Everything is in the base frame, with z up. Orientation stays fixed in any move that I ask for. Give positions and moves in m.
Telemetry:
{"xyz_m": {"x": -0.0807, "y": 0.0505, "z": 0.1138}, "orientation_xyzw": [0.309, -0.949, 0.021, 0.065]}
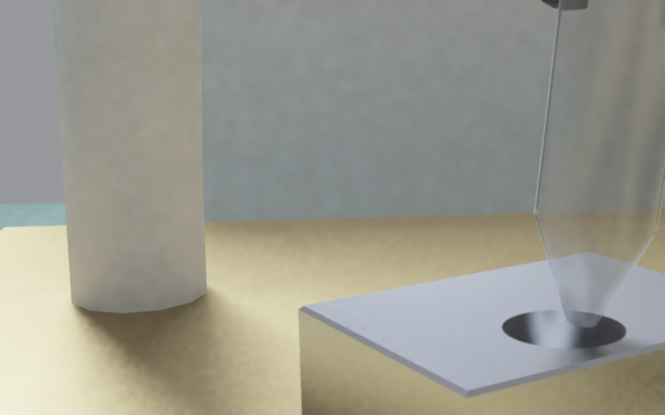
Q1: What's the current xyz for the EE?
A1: {"x": -0.0807, "y": 0.0505, "z": 0.1138}

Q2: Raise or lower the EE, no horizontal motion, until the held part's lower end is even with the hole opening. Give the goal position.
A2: {"x": -0.0807, "y": 0.0505, "z": 0.1115}
